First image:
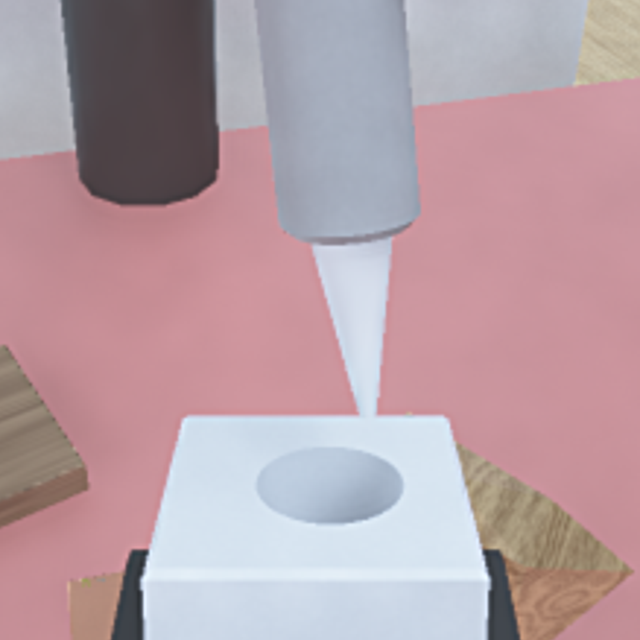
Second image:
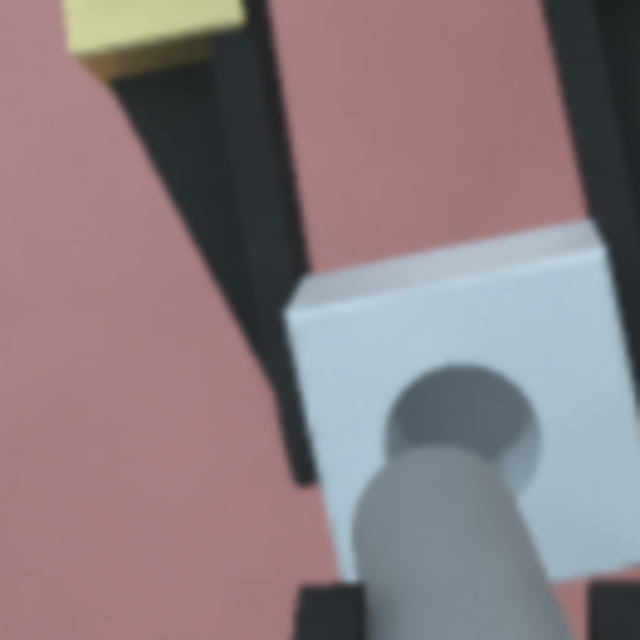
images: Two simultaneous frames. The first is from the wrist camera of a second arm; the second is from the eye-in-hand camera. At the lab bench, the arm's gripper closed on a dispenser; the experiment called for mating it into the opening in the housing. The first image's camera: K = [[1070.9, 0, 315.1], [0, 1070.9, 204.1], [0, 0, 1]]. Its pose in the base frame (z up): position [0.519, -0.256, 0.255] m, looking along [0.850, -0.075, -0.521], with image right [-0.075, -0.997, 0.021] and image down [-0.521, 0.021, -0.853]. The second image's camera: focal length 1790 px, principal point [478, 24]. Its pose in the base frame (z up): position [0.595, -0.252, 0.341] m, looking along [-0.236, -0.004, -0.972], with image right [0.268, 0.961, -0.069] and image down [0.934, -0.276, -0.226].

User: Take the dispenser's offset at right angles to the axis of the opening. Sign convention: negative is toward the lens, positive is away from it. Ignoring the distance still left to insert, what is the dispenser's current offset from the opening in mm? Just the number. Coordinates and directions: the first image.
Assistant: -1.6
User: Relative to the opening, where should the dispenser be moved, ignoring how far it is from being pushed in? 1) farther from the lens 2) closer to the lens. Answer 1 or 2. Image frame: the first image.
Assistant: 1
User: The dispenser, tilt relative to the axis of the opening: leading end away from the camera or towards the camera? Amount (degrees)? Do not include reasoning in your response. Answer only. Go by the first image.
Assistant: 1° towards
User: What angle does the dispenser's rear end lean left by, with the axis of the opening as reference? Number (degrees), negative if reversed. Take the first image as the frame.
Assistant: 6
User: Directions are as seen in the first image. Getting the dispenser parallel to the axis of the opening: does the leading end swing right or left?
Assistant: Left
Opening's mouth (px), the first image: [329, 483]
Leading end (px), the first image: [367, 414]
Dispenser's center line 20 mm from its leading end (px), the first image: [348, 203]
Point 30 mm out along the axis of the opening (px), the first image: [331, 178]
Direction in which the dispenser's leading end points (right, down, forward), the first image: [0.10, 0.96, 0.24]
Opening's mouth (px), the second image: [462, 443]
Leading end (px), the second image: [417, 457]
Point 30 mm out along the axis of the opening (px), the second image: [460, 555]
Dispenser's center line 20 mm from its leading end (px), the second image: [437, 535]
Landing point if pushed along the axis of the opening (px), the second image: [420, 432]
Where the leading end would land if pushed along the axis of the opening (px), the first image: [366, 492]
